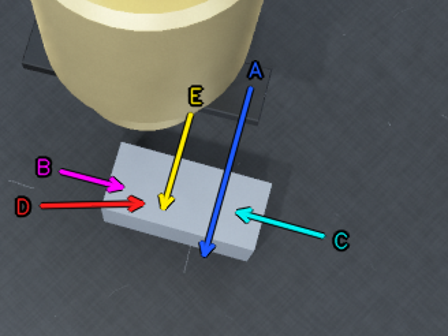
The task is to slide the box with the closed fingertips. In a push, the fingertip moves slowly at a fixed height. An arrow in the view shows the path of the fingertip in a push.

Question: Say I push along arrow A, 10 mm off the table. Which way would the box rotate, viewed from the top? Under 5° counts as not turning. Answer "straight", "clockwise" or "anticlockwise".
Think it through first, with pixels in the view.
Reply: The push goes from [250, 88] to [204, 254].
In the view, it goes mostly down.
The center of mass is at [185, 203].
The push's line passes right of the center of mass.
Pushing down, right of the center of mass, turns it clockwise.
Answer: clockwise
